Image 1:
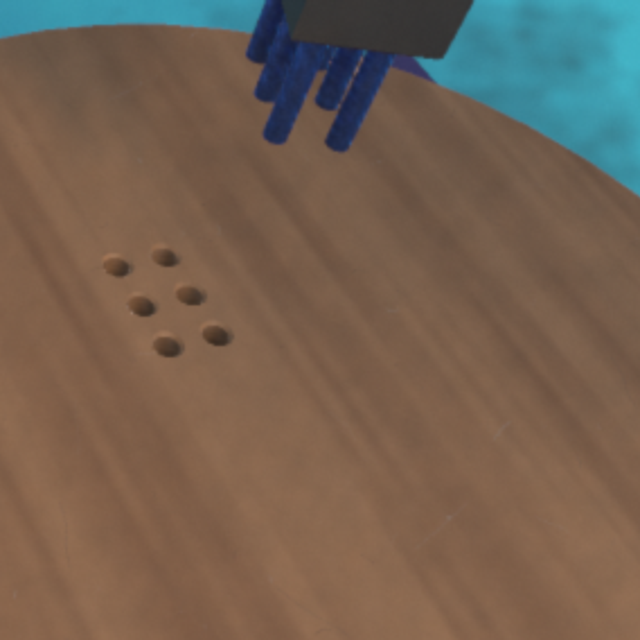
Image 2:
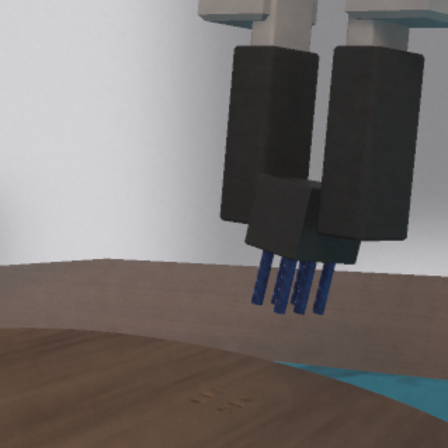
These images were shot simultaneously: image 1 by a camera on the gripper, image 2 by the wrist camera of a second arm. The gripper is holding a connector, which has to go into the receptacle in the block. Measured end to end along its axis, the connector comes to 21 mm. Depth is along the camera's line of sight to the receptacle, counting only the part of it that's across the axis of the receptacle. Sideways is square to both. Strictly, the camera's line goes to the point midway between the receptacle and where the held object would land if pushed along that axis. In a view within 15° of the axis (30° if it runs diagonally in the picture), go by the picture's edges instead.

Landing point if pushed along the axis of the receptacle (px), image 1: (223, 269)
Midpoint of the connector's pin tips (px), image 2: (287, 308)
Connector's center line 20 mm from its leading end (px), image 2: (314, 193)
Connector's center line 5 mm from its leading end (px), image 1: (321, 41)
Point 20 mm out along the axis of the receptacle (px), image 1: (240, 104)
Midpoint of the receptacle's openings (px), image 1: (166, 298)
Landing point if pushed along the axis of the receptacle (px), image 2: (264, 410)
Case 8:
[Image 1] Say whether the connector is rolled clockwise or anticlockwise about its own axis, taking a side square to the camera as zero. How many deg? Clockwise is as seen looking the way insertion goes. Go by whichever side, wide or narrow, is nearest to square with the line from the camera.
Anticlockwise, 23°
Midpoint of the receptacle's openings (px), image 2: (222, 399)
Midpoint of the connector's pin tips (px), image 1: (295, 99)
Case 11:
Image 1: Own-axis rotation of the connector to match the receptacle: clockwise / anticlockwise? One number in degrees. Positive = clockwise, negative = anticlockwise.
-22
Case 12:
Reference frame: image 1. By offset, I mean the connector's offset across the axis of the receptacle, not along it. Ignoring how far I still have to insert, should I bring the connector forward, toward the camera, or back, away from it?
I should bring it forward.
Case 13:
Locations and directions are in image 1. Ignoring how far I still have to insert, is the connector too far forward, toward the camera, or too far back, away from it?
It's too far back.
